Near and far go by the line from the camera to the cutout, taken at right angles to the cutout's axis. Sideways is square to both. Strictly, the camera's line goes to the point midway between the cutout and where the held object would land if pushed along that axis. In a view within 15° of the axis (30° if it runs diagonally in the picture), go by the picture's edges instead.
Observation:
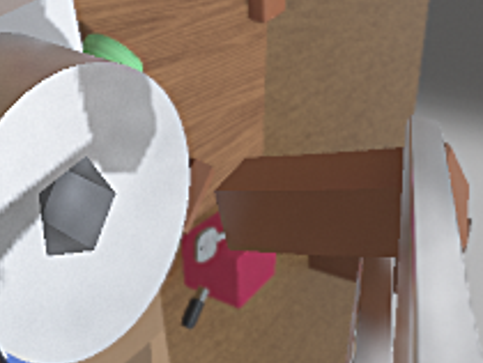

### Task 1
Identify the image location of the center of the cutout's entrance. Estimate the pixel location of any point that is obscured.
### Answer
[77, 210]
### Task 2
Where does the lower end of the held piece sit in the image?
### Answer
[243, 207]
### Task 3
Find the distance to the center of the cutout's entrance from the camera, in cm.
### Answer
14.3 cm
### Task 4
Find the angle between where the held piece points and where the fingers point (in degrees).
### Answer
77°
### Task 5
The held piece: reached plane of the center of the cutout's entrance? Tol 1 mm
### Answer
No
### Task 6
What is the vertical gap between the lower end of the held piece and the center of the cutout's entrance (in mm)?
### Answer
36 mm
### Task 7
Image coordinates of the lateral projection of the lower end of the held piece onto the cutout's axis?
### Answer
[188, 265]
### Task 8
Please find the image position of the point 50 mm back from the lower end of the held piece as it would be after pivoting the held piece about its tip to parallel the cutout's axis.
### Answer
[446, 264]
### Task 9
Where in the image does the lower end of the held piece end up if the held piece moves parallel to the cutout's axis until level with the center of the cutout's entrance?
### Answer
[135, 166]
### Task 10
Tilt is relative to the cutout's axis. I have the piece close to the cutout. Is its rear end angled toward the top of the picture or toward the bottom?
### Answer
Top
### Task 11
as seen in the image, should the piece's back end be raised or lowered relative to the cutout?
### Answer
it should be lowered.
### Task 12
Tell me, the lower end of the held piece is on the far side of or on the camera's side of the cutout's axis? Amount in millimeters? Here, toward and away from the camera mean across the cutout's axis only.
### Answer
Far side, 15 mm
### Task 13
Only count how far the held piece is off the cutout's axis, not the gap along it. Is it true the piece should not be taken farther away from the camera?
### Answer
Yes
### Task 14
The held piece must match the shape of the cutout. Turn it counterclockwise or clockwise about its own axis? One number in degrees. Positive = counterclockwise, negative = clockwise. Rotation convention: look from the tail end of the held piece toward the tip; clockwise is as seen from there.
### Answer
2
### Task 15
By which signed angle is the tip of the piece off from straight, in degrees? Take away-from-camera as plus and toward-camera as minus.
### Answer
+14°
